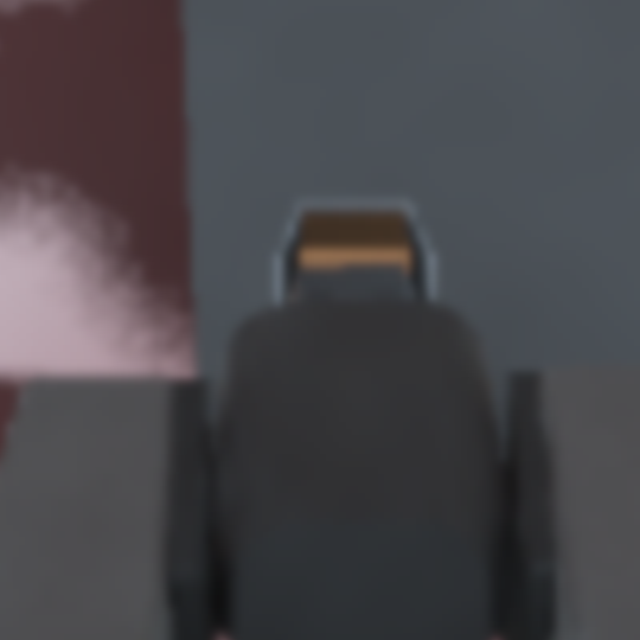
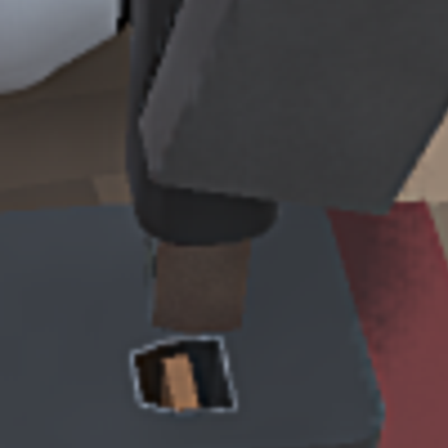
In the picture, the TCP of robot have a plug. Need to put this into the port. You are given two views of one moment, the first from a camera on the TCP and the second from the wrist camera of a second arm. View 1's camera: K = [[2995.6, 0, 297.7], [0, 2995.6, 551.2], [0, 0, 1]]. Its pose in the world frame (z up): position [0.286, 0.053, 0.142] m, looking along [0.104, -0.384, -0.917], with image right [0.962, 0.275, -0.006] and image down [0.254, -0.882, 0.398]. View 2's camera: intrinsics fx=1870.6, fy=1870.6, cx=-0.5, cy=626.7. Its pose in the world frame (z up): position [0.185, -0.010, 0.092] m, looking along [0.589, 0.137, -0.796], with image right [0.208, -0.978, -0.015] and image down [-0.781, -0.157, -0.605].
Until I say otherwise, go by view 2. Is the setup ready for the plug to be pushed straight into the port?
Yes. It's lined up and straight, so push it straight in.
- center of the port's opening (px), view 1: [354, 271]
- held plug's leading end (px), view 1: [352, 324]
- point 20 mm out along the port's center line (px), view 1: [359, 390]
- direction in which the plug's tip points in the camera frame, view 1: [0.01, -0.40, 0.92]
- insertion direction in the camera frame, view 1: [0.01, -0.40, 0.92]
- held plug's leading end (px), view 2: [190, 302]
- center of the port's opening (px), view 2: [181, 376]
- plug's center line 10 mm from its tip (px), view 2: [198, 210]
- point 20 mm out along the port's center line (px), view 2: [197, 198]
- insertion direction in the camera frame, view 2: [0.01, 0.60, 0.80]
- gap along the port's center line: 9.0 mm
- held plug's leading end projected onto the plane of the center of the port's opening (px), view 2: [183, 377]
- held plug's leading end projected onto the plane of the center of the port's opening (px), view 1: [350, 274]
